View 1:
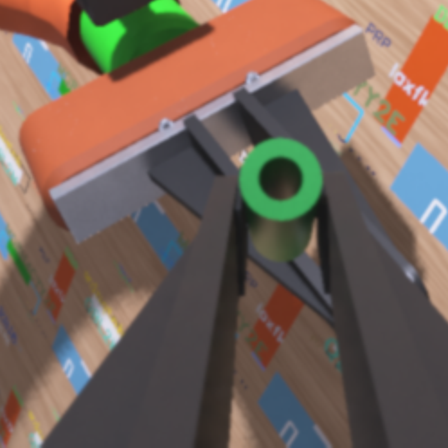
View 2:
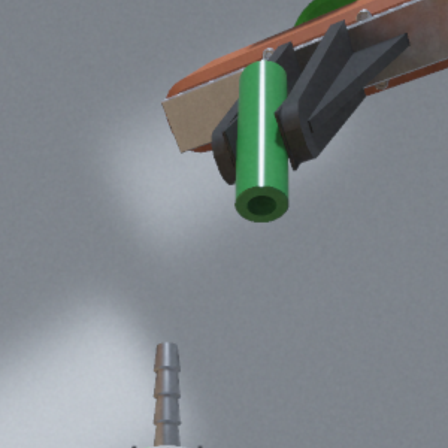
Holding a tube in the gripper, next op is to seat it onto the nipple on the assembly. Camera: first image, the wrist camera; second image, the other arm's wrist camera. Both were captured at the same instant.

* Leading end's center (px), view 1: [281, 229]
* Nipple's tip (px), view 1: [402, 282]
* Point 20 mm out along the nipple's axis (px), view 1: [413, 251]
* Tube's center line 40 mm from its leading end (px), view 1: [280, 180]
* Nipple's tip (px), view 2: [167, 346]
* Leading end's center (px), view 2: [261, 205]
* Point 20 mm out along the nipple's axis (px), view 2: [167, 267]
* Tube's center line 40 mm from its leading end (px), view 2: [262, 84]
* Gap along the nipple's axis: 27.1 mm
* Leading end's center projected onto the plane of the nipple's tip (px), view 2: [268, 318]
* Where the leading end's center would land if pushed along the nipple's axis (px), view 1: [282, 273]

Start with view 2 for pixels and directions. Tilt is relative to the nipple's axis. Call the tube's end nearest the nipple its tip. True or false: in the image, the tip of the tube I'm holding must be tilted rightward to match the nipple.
True

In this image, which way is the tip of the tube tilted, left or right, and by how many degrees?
Left, 4 degrees

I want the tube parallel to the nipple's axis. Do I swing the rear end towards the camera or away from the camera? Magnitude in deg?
Towards, 9 deg

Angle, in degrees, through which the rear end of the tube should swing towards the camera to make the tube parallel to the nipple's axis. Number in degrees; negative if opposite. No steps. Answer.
9

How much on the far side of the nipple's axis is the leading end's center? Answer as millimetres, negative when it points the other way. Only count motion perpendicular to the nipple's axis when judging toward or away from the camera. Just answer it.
-13.3

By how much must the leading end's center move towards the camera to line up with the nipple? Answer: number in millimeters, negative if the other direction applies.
-13.3

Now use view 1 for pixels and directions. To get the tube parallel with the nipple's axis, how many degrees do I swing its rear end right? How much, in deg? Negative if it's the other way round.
-3

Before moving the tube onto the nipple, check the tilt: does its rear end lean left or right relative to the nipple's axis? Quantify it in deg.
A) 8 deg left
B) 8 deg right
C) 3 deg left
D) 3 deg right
D
